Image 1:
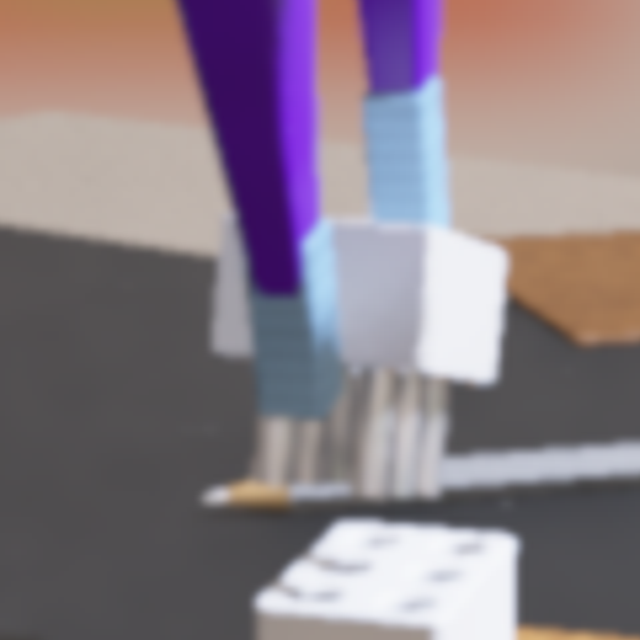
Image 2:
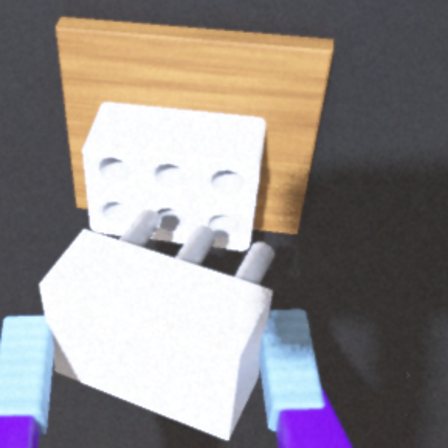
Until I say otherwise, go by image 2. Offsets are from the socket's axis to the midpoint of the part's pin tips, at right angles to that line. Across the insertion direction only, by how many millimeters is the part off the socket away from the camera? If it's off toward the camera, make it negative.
+0.9 mm

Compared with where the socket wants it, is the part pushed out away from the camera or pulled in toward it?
Pushed out

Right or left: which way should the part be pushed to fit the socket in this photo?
It should be pushed to the left.

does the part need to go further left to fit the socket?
yes

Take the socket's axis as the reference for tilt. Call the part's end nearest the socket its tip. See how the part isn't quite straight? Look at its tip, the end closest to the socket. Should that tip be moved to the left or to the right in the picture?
Left

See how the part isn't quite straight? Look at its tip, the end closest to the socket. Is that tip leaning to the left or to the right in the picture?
Right

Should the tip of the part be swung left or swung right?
It should be swung left.
